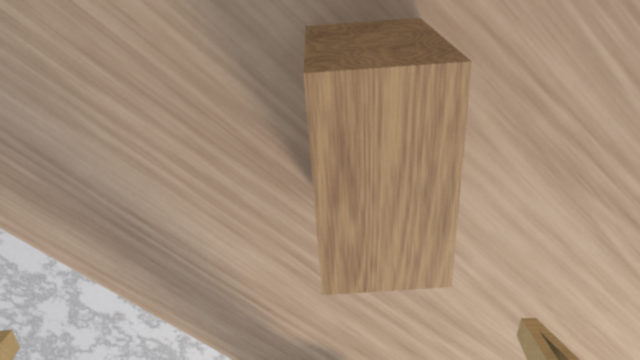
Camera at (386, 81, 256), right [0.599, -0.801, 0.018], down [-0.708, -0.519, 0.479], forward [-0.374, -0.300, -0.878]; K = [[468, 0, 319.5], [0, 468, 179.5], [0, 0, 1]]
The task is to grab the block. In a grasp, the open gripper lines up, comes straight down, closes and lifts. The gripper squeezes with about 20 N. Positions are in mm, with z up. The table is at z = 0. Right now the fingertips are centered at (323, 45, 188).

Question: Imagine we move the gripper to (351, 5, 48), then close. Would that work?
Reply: Yes
